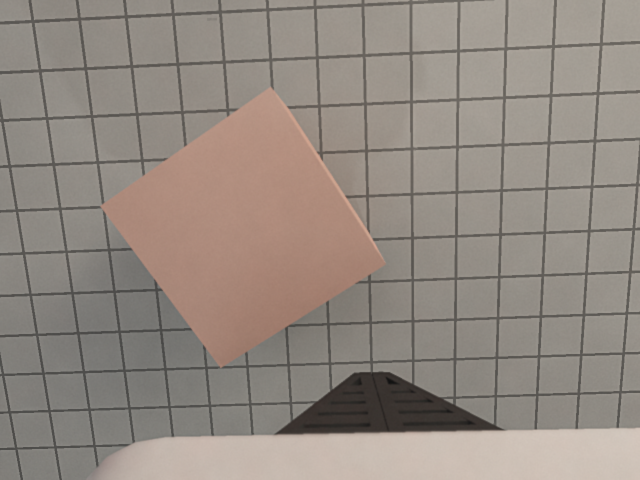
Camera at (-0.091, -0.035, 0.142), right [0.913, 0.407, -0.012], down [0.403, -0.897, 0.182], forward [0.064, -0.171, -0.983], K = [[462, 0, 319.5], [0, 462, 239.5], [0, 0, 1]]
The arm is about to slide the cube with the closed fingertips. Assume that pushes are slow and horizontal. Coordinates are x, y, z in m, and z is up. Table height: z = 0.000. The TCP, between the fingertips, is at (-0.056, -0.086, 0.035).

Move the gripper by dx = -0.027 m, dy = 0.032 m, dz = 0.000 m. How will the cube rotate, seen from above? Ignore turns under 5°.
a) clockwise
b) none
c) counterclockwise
c

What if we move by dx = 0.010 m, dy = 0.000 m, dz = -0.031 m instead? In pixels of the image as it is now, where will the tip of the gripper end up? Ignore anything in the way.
(390, 362)

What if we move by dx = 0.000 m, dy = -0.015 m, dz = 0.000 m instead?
(347, 448)

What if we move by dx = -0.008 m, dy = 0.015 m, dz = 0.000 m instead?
(366, 337)

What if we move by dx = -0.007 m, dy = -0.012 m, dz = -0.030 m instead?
(328, 374)
